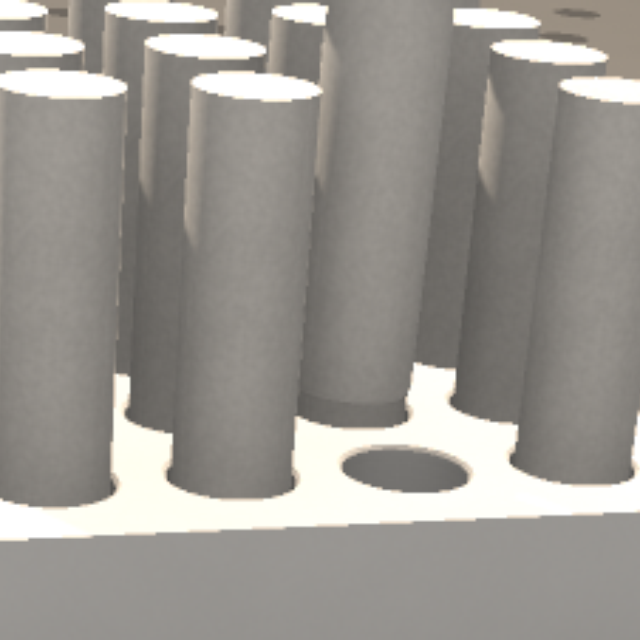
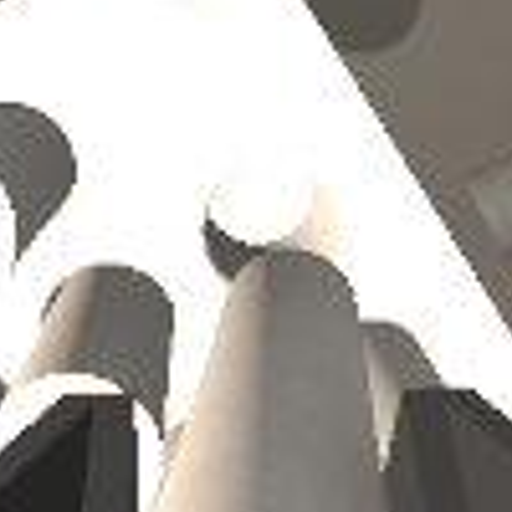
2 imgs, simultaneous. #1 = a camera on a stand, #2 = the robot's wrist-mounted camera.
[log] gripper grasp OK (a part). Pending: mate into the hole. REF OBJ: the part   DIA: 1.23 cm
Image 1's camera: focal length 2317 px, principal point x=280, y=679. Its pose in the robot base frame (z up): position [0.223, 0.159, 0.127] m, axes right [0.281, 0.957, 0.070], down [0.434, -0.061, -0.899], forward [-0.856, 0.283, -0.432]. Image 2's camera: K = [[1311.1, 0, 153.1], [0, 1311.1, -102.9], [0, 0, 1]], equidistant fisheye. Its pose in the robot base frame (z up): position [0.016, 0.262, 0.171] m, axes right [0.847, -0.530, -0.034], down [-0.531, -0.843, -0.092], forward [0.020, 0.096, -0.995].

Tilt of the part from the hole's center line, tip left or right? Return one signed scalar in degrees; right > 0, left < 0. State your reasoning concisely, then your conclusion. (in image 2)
Tip at x=290, y=311
50 mm back along its center line: x=274, y=505
If it were straight, that would be at x=351, y=505
The difference has a component of 77.0 px left
At about 18.06 px/mm, that's 77.0 / 18.06 = 4.3 mm
Its rear end leans asin(4.3 / 50) = 5° that way, so its tip points right
Answer: +5

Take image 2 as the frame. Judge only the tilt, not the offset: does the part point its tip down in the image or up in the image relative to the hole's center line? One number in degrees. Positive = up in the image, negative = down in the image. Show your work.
Tip at x=290, y=311
50 mm back along its center line: x=274, y=505
If it were straight, that would be at x=351, y=505
The difference has a component of 0.3 px up in the image
At about 16.33 px/mm, that's 0.3 / 16.33 = 0.0 mm
Its rear end leans asin(0.0 / 50) = 0° that way
Answer: 0

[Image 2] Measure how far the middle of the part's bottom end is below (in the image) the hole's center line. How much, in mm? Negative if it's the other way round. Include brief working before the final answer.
Tip at x=290, y=311, hole at x=273, y=231
Gap along the axis ≈ 7.9 mm
Pushed straight in, it lands at x=285, y=293
Its miss has a component of 62.7 px down in the image
Scale that way ≈ 9.93 px/mm
Offset = 62.7 / 9.93 = 6.3 mm
Answer: +6.3
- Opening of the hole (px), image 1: x=405, y=468
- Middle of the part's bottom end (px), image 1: x=350, y=389
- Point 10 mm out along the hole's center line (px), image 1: x=414, y=375
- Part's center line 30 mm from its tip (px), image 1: x=382, y=90
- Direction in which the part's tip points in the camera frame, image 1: [-0.09, 0.93, 0.36]
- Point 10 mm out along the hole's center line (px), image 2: x=279, y=249
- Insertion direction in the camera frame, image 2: [0.03, 0.09, 1.00]
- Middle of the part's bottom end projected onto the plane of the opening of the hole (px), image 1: x=343, y=462
